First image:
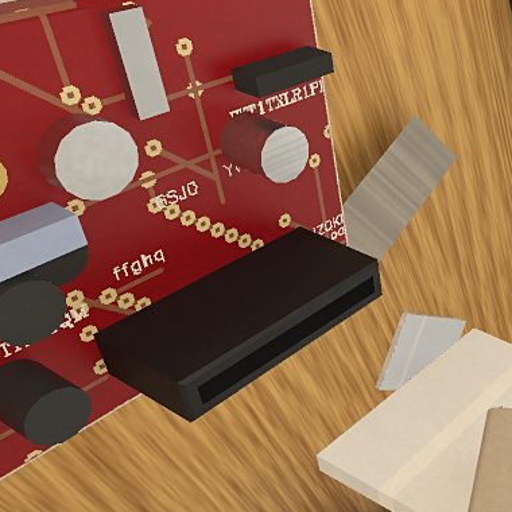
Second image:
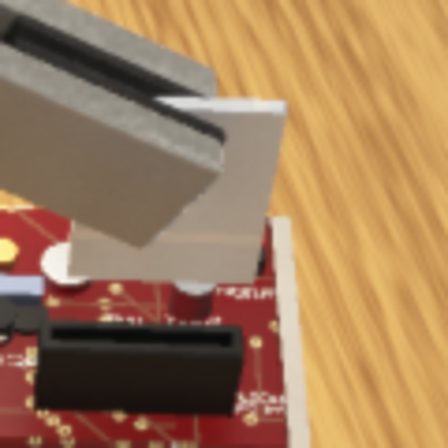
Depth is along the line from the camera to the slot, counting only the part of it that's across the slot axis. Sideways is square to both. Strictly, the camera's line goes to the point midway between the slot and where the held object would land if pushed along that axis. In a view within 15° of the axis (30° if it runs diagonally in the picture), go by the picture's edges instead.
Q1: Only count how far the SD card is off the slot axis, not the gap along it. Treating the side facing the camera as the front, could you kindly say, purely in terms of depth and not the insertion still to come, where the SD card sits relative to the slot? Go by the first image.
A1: Behind it
